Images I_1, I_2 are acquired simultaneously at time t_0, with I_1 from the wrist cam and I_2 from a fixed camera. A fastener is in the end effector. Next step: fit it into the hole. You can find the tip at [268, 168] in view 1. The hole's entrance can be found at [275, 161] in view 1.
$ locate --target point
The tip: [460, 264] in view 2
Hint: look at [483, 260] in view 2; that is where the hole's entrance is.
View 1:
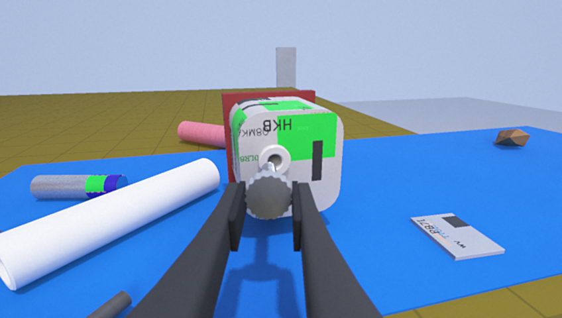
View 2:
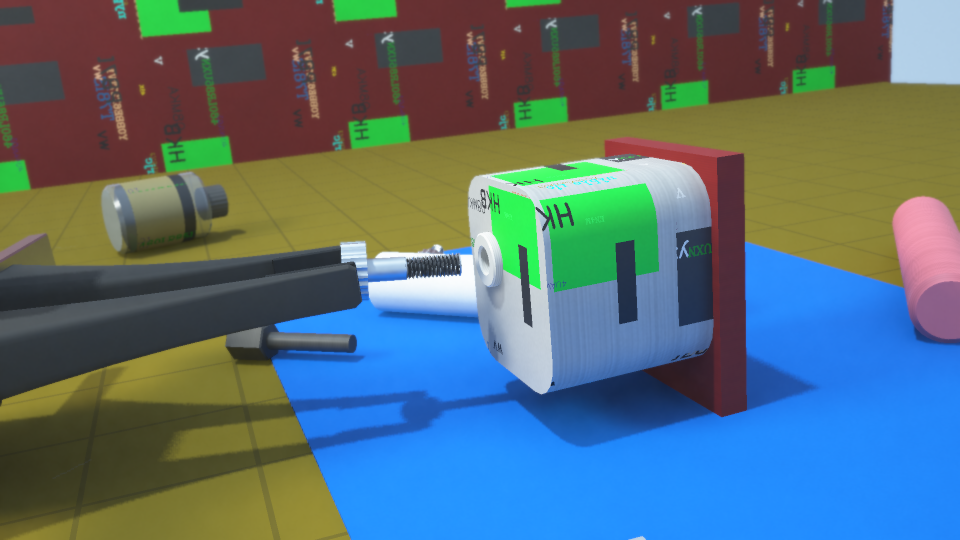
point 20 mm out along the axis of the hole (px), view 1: [288, 180]
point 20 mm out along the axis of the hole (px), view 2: [405, 274]
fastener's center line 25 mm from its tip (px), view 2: [358, 271]
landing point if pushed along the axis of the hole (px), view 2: [478, 261]
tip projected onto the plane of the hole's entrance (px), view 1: [266, 164]

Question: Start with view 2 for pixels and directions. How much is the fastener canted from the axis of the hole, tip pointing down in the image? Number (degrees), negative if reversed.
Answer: 7

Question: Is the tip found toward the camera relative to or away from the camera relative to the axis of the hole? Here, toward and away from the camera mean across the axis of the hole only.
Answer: away

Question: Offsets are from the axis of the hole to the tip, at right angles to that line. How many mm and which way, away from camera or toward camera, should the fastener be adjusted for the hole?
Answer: 4 mm toward the camera.

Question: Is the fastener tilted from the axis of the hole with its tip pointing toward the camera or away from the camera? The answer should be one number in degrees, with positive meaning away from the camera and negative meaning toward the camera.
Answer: -11

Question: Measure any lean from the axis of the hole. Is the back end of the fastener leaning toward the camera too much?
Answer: No

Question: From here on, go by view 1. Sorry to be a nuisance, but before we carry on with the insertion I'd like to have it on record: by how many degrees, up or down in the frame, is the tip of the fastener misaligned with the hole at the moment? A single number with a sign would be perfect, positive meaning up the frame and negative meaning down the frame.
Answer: -3°

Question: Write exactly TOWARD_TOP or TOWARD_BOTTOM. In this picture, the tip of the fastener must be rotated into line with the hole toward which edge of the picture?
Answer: TOWARD_TOP
